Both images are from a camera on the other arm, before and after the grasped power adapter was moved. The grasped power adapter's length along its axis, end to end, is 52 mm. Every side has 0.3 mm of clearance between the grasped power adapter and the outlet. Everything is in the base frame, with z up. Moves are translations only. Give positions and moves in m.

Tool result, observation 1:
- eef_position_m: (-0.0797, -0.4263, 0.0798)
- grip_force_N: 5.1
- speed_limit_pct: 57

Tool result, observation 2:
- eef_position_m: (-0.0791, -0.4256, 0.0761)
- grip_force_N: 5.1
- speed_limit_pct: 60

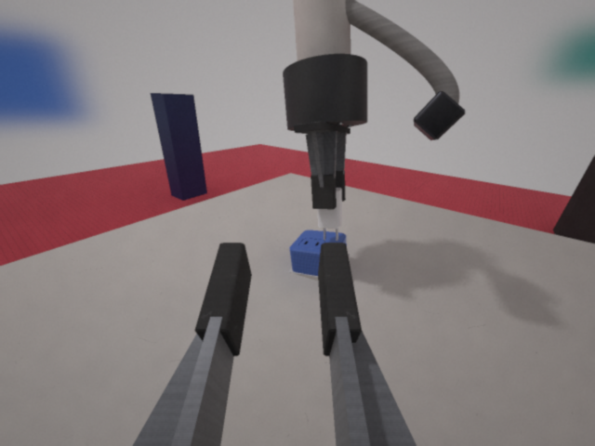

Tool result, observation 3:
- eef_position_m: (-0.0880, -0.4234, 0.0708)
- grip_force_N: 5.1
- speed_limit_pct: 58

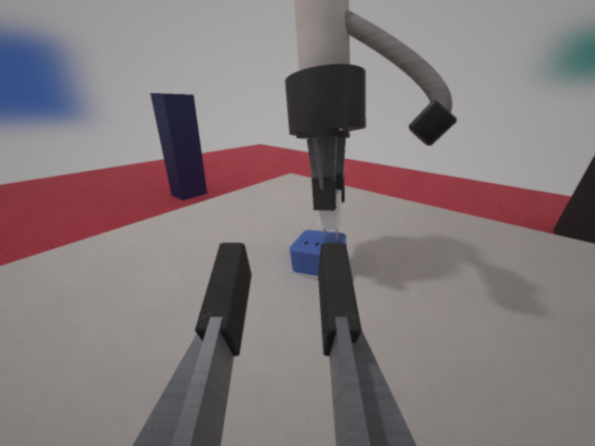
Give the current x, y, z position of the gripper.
(-0.0880, -0.4234, 0.0708)
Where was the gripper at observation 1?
(-0.0797, -0.4263, 0.0798)
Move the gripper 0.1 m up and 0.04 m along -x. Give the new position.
(-0.1280, -0.4234, 0.1708)
